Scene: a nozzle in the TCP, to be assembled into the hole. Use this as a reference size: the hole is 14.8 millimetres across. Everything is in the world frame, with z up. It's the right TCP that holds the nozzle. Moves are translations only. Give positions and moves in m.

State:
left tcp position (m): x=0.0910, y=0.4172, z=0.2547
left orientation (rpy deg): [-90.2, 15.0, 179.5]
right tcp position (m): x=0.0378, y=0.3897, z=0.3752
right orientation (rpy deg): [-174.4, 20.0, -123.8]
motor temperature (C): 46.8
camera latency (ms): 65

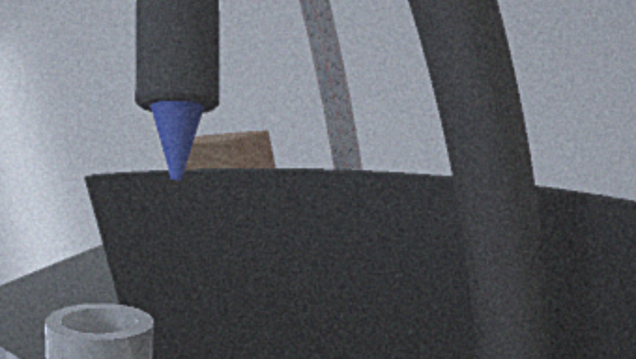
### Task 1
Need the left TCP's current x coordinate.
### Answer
0.0910 m

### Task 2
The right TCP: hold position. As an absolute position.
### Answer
x=0.0378, y=0.3897, z=0.3752
